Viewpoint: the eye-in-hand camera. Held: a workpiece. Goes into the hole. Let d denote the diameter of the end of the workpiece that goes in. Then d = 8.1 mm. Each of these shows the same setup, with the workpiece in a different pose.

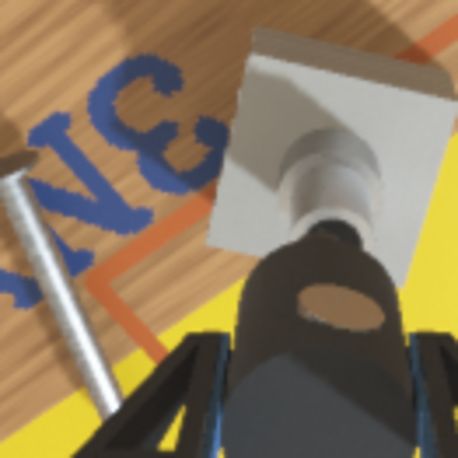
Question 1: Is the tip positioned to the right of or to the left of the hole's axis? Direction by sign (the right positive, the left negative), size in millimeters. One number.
-1.8

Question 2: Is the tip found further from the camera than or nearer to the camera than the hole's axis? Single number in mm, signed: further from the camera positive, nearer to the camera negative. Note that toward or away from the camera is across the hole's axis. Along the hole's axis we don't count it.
-3.5
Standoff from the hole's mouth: 10.6 mm

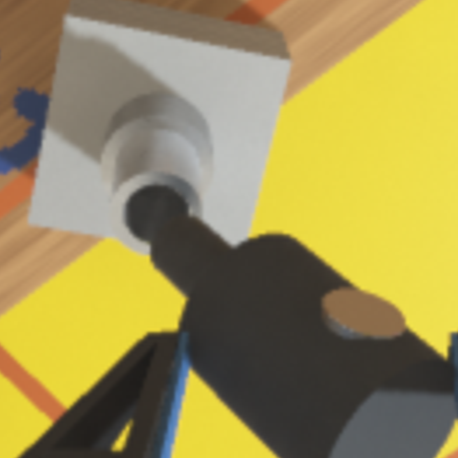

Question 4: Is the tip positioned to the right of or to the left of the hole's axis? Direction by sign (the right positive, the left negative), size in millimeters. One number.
+2.5

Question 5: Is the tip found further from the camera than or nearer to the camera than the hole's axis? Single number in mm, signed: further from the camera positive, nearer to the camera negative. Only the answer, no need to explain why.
-0.6
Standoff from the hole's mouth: 9.3 mm

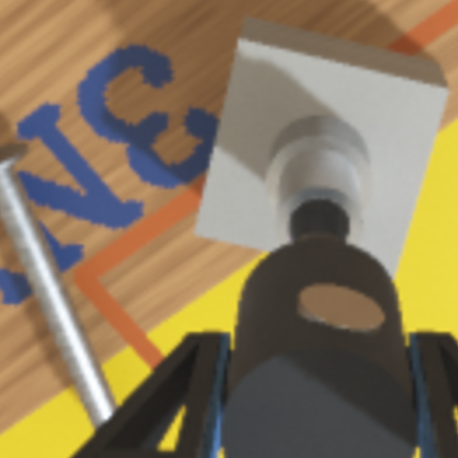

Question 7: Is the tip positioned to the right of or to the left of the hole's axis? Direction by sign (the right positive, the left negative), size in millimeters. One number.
0.0

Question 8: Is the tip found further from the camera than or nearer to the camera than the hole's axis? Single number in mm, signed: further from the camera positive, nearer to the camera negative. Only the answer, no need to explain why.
0.0
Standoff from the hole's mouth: 10.3 mm

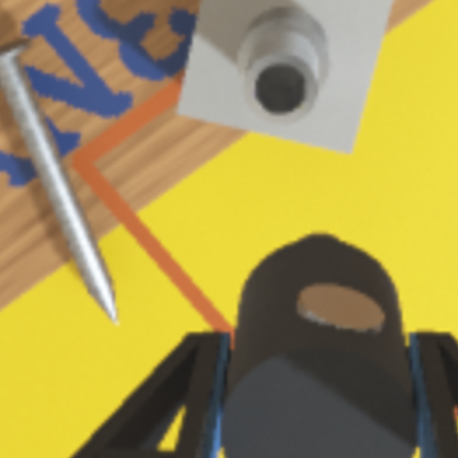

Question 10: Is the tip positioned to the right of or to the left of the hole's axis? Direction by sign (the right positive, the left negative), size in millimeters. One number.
+6.8

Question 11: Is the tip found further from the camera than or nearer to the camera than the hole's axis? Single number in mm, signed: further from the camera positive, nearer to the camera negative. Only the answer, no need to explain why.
+10.0
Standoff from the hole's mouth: 42.1 mm

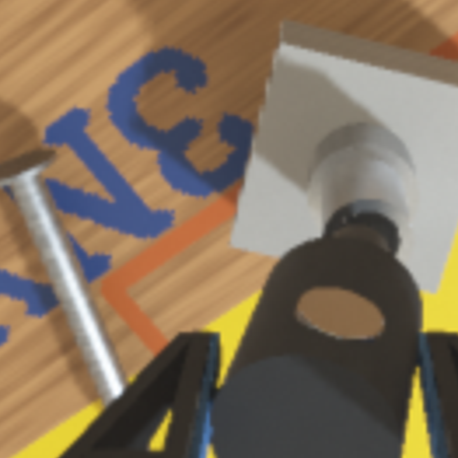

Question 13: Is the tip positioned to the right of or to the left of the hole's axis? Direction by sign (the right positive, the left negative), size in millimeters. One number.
-1.3

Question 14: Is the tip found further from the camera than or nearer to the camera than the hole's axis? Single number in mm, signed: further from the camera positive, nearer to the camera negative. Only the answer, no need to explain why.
-0.2
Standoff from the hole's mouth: 3.6 mm

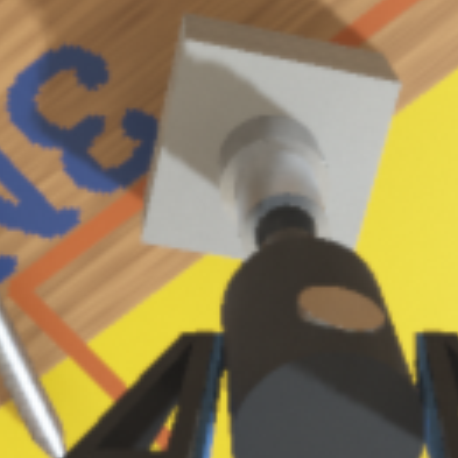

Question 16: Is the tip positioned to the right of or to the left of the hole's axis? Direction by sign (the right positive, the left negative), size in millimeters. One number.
-0.1
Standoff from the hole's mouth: 6.1 mm

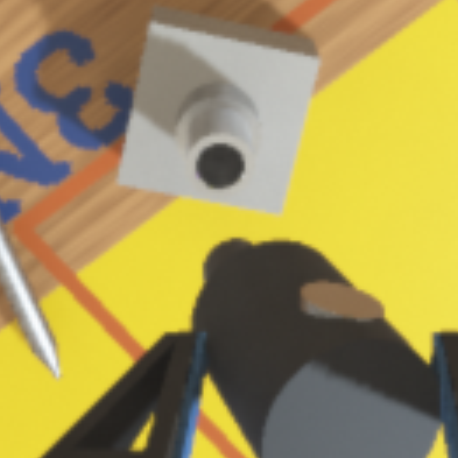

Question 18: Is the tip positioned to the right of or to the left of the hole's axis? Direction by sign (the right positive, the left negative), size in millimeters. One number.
+0.8

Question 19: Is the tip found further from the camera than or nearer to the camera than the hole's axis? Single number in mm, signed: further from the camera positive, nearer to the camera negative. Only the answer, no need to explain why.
-6.7
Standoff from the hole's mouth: 55.4 mm

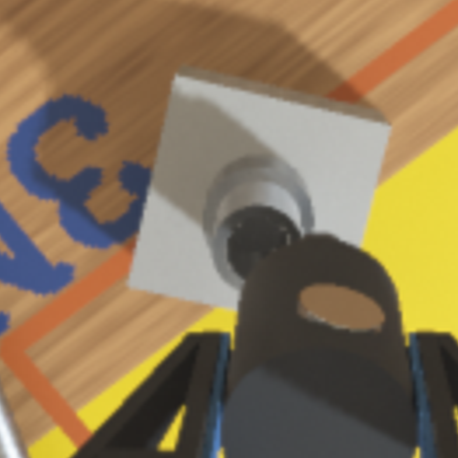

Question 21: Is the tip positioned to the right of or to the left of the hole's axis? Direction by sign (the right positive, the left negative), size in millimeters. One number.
+7.8

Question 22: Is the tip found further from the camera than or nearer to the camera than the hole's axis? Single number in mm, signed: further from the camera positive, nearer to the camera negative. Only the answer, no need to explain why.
+1.2
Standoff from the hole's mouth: 2.8 mm
